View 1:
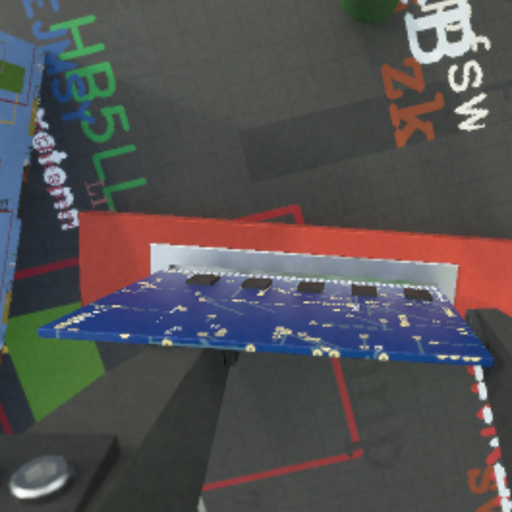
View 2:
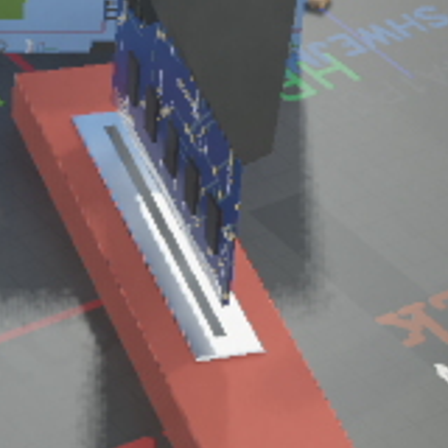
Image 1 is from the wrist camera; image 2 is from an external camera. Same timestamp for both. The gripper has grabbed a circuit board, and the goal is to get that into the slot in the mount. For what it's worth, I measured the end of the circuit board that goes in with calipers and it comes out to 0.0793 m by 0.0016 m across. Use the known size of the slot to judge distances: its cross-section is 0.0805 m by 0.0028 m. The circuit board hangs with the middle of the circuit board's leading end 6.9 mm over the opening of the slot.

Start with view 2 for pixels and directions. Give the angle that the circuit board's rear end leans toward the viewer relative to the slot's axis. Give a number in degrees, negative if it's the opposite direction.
0
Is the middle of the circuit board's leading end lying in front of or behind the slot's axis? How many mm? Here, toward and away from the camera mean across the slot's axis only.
0 mm
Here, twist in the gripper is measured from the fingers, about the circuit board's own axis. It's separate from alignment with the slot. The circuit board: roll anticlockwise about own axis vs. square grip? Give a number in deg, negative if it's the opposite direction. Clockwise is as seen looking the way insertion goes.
-4
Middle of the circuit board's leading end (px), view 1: (302, 280)
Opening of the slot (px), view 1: (303, 278)
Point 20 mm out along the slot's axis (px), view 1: (297, 291)
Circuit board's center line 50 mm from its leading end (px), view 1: (279, 323)
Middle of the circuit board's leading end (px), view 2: (167, 199)
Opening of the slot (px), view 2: (162, 226)
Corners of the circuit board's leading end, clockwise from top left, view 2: (113, 105), (119, 104), (226, 302), (219, 303)
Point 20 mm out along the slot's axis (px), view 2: (168, 147)
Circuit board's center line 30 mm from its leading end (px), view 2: (176, 79)
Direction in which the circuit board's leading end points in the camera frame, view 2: [-0.09, 0.90, 0.44]
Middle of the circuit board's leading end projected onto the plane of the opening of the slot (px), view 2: (165, 226)
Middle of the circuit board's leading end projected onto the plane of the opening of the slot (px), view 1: (304, 276)
